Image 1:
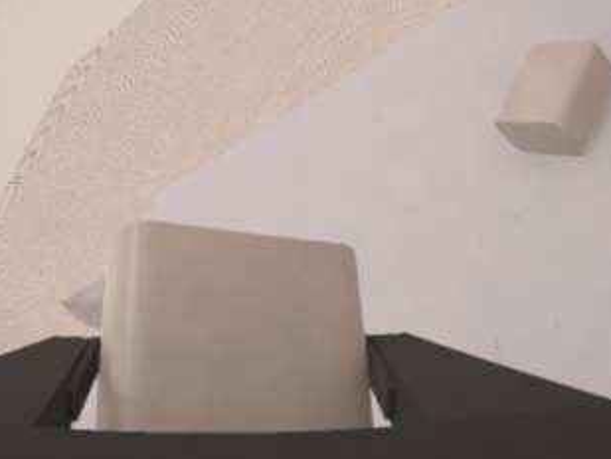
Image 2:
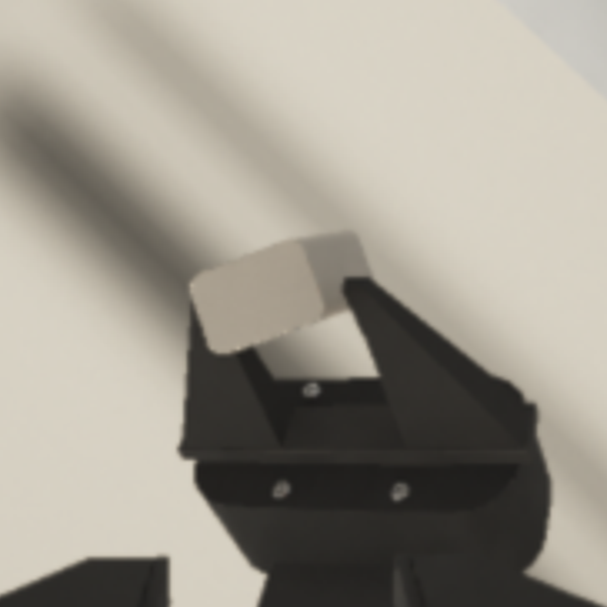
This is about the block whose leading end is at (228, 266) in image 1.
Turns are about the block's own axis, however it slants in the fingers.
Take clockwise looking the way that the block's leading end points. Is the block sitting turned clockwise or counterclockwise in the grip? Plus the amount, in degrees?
16 degrees clockwise

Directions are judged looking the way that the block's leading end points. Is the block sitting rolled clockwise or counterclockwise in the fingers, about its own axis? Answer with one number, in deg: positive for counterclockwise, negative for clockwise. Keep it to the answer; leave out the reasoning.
-16

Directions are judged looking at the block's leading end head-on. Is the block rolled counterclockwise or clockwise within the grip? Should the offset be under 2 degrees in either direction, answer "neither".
Counterclockwise

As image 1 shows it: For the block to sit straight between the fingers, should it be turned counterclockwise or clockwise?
Counterclockwise
